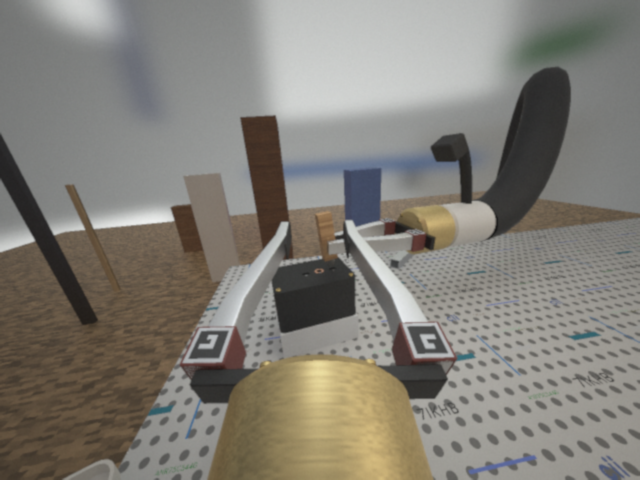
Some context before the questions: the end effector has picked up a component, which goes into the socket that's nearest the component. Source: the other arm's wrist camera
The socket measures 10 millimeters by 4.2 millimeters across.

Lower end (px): (331, 267)
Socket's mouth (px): (332, 268)
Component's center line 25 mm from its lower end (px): (328, 248)
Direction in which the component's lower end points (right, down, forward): [0.16, 0.93, 0.32]
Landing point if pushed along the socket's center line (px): (331, 268)

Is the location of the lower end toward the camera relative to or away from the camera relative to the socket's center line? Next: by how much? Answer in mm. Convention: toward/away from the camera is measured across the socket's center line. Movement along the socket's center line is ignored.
Hard to tell from this view: probably between 4.0 mm toward and 8.0 mm away. A closer look or another angle would help.

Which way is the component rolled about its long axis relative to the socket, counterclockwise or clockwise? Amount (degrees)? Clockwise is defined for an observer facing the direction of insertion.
Hard to tell from this view: somewhere between 30° clockwise and 31° counterclockwise. I'd look again from closer, or from another side.

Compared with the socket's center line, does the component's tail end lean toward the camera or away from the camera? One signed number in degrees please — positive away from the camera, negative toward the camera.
2

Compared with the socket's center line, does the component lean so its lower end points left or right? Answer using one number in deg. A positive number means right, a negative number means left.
5
